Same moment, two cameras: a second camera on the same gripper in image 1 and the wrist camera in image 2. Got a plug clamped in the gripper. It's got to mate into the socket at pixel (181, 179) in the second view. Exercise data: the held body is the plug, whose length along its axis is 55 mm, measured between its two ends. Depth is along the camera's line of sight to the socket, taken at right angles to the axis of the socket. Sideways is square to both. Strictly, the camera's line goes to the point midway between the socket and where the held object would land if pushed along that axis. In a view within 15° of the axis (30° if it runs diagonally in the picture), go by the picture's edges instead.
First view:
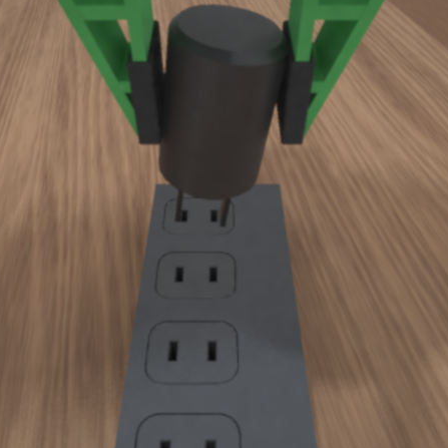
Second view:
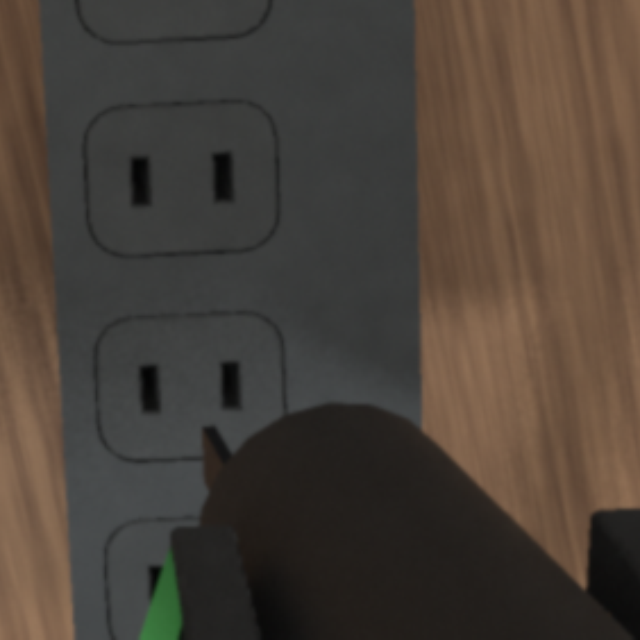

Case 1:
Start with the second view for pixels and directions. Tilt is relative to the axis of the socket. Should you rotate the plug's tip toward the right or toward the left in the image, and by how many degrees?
Toward the right, 8°

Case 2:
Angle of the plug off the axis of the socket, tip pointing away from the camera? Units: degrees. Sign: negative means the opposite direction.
-3

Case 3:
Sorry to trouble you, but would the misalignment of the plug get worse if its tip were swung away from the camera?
No

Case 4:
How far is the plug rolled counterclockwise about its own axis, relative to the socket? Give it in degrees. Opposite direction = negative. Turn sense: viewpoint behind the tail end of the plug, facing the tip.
0

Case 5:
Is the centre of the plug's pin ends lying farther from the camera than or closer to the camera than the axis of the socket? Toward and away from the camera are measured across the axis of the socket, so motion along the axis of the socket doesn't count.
Farther

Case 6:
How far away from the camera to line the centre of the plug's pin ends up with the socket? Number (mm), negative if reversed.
-19

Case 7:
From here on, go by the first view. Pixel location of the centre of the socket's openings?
(196, 274)

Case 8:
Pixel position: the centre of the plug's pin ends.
(200, 217)

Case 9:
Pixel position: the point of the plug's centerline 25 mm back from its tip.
(211, 144)

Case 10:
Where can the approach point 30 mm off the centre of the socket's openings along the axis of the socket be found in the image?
(193, 213)

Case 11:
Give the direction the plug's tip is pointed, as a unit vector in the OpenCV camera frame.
[-0.14, 0.72, 0.68]

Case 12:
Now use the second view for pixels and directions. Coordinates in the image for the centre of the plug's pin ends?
(263, 445)

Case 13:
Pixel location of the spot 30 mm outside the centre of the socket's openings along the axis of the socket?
(208, 237)

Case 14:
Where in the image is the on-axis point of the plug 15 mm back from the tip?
(315, 522)

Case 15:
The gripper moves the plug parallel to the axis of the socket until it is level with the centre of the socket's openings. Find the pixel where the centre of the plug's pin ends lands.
(208, 299)

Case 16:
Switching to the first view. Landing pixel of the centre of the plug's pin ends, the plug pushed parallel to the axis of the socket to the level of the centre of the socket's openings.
(203, 315)

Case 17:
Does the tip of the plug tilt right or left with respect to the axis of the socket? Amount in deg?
8° left
